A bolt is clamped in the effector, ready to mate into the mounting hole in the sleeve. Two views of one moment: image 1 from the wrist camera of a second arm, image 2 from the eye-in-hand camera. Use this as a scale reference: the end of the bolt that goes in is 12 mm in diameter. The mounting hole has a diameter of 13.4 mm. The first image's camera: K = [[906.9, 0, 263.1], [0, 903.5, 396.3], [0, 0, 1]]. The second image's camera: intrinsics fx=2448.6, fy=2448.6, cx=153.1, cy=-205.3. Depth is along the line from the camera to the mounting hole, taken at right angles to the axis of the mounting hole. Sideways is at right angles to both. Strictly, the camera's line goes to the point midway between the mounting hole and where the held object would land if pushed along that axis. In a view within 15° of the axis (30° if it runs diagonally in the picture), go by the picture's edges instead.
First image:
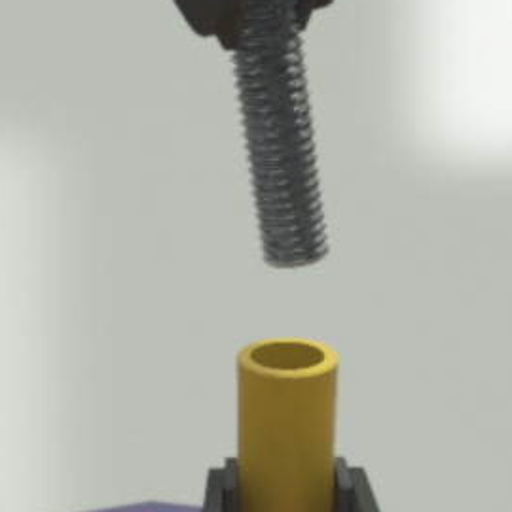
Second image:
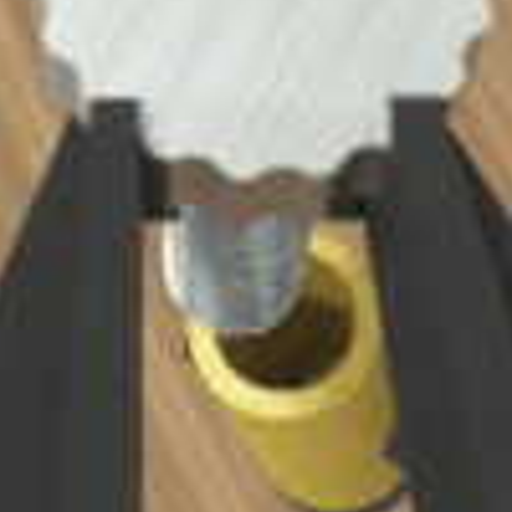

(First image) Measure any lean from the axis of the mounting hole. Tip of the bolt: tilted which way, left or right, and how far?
9° to the right

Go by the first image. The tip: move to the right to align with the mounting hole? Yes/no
No

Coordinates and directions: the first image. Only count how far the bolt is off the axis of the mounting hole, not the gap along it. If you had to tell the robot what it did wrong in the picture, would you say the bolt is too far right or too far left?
I'd say it's too far right.

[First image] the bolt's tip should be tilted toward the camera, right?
yes
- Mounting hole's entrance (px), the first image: (287, 355)
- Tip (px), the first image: (296, 255)
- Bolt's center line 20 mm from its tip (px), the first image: (279, 139)
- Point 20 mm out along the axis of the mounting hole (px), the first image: (289, 245)
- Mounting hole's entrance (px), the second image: (284, 319)
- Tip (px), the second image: (234, 270)
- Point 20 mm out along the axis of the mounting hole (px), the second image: (251, 254)
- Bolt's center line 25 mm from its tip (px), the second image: (243, 173)
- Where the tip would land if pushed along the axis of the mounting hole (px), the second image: (264, 327)
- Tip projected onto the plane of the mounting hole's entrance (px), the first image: (294, 352)

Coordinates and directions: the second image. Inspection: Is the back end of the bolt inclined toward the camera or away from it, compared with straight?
The back end is inclined 5° toward the camera.

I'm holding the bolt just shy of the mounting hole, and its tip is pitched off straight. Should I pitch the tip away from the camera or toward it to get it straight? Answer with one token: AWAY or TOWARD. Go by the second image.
TOWARD
